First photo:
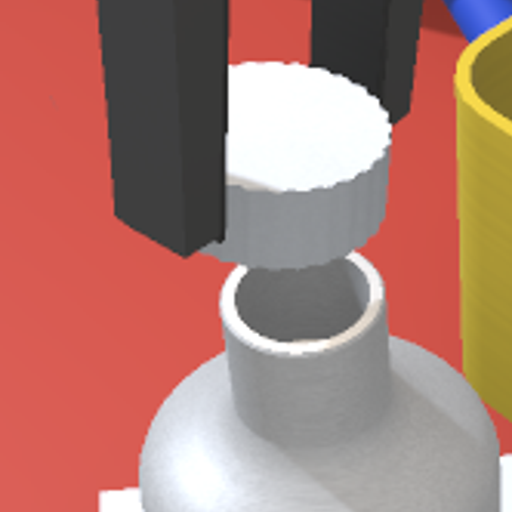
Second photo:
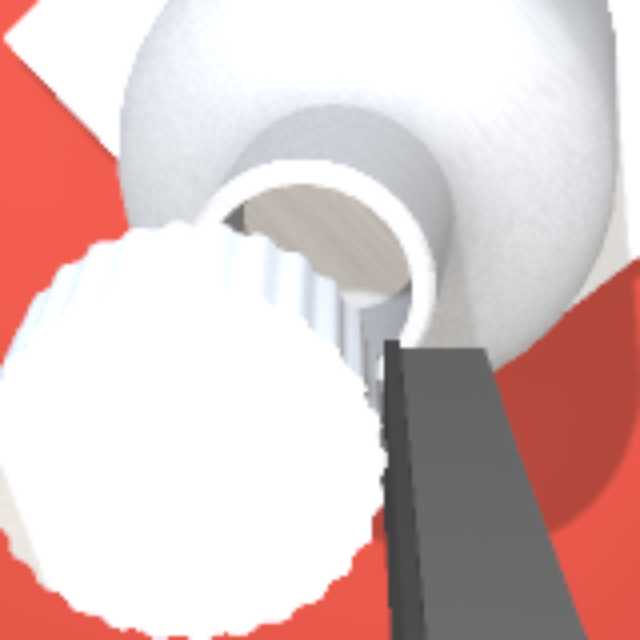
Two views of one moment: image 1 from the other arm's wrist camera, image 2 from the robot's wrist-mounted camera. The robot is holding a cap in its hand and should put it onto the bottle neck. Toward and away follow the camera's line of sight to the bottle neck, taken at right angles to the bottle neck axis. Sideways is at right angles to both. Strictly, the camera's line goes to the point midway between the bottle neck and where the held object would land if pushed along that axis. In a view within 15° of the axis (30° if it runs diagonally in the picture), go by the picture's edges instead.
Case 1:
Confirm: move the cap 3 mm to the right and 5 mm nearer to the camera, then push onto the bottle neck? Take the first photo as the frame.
No. That move goes the wrong way. Swing the cap's tail end 7 deg to the left and 6 deg nearer to the camera, pivoting on its leading end. Shift the cap 3 mm to the right and 5 mm further from the camera. Then slide it straight on.
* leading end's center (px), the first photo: (272, 201)
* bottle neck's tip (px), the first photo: (302, 295)
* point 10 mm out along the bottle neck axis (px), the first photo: (296, 242)
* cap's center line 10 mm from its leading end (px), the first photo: (275, 136)
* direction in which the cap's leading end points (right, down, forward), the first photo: [-0.09, 0.73, 0.67]
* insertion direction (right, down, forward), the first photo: [0.02, 0.66, 0.75]
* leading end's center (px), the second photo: (195, 398)
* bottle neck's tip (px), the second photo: (307, 286)
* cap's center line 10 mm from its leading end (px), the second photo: (185, 458)
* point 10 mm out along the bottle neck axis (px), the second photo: (287, 327)
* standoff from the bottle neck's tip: 22 mm
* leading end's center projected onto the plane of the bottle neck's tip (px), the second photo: (251, 298)
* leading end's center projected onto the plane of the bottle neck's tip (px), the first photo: (286, 320)
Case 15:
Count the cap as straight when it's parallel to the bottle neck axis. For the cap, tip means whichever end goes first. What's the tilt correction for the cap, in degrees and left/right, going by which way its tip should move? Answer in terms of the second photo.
8° right
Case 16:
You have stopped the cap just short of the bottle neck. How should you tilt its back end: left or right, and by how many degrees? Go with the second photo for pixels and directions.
Left, 8°
